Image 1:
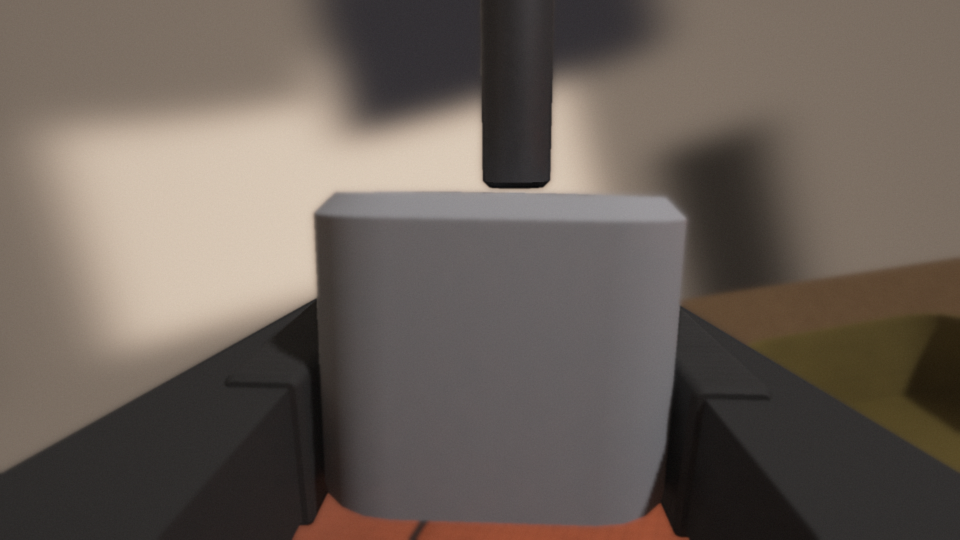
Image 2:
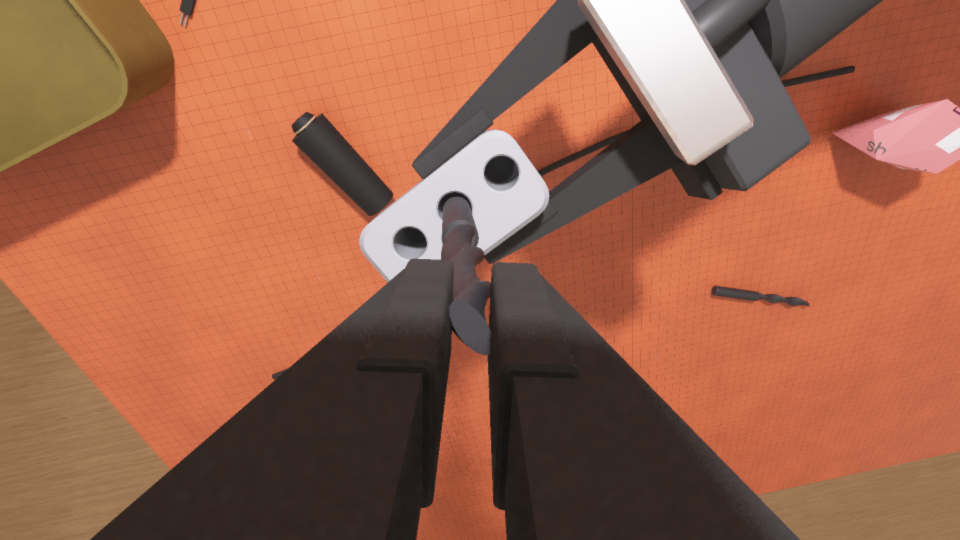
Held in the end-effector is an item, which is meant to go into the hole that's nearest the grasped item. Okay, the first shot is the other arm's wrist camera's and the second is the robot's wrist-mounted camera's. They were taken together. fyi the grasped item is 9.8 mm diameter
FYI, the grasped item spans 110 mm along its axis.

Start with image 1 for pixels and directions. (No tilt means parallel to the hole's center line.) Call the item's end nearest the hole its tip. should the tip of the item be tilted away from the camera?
no
